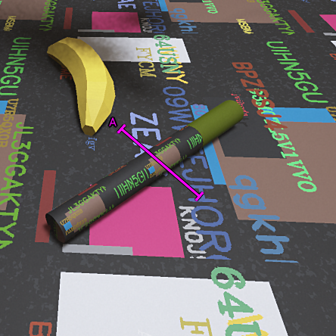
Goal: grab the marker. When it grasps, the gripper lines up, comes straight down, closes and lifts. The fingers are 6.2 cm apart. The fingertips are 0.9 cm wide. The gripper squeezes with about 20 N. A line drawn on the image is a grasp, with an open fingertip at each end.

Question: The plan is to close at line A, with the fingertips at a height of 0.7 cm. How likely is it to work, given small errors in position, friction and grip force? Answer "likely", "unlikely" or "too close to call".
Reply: likely
